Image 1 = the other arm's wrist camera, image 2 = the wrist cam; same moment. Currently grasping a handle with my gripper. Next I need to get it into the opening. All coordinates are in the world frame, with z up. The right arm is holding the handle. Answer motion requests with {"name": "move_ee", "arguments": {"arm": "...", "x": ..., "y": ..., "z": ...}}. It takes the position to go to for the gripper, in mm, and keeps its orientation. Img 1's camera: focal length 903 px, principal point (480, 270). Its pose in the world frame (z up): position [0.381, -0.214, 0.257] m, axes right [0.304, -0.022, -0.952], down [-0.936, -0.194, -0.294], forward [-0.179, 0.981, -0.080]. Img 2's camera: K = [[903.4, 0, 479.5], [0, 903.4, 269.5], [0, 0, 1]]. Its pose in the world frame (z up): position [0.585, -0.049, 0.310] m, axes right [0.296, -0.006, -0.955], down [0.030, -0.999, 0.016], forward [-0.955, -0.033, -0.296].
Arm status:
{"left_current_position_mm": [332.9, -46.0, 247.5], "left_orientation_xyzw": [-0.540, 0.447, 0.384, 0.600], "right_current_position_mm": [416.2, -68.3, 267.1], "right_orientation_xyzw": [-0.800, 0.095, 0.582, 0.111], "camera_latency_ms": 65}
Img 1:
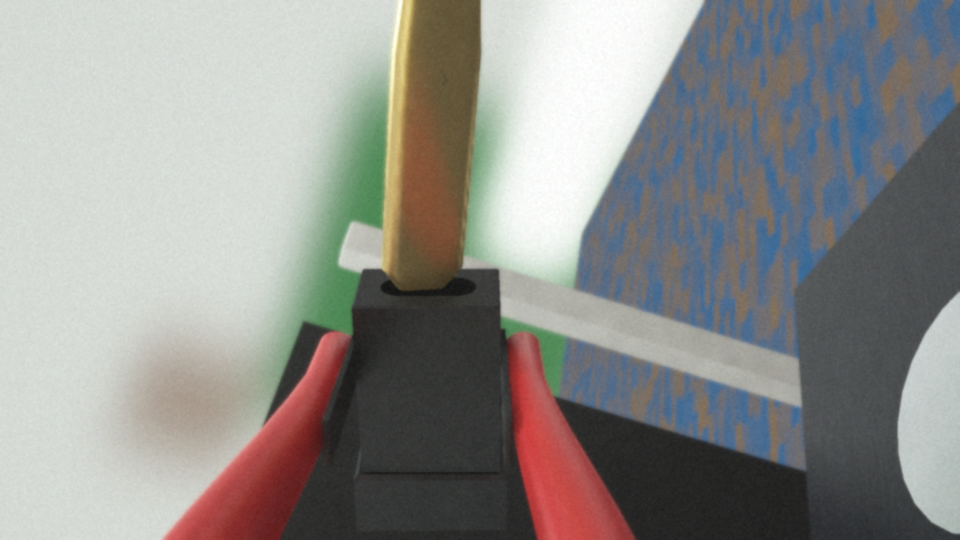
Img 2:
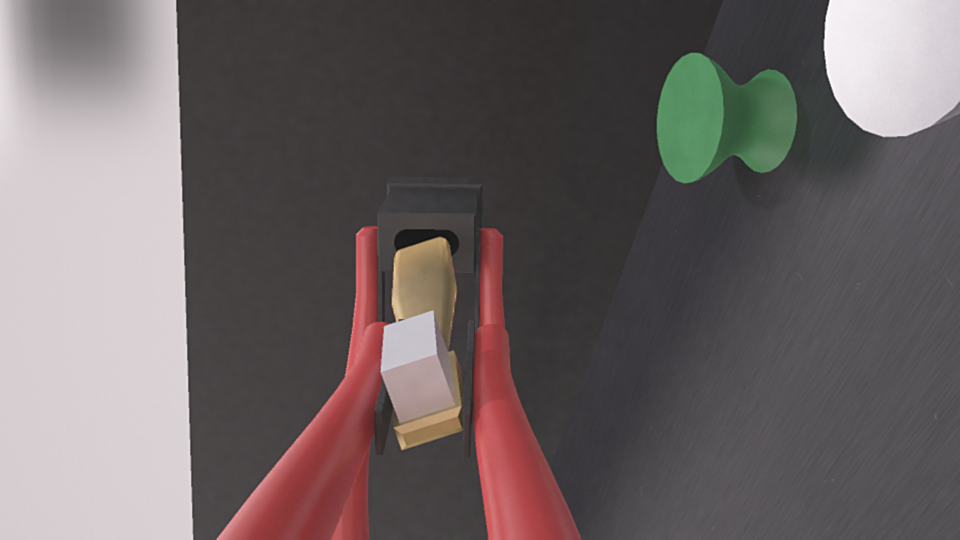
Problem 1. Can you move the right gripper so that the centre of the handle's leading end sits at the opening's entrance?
{"name": "move_ee", "arguments": {"arm": "right", "x": 416.1, "y": -66.7, "z": 265.7}}
